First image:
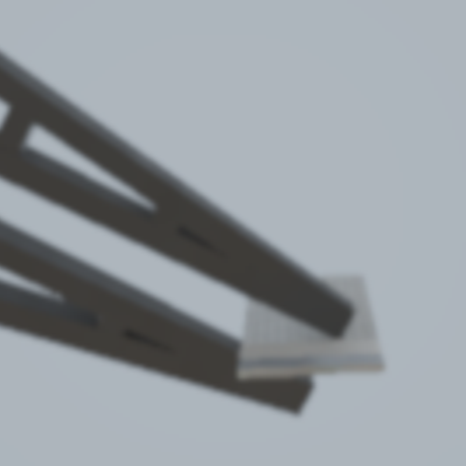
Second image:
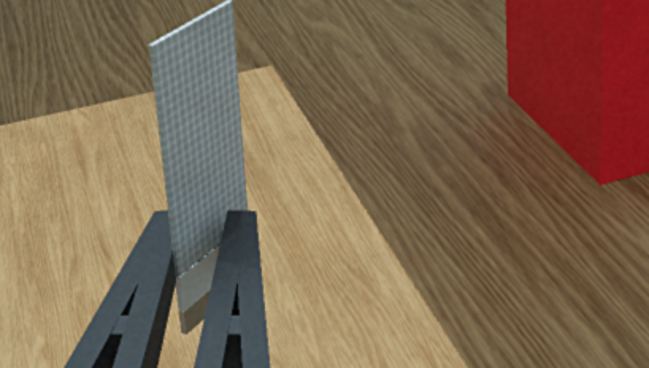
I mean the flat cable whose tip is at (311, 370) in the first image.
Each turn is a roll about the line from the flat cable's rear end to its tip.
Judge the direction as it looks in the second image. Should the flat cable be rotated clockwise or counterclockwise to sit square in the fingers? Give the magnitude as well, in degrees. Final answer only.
counterclockwise, 30°
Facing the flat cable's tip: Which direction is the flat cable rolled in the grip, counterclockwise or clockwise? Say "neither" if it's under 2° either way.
counterclockwise
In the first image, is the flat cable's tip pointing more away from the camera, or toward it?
toward
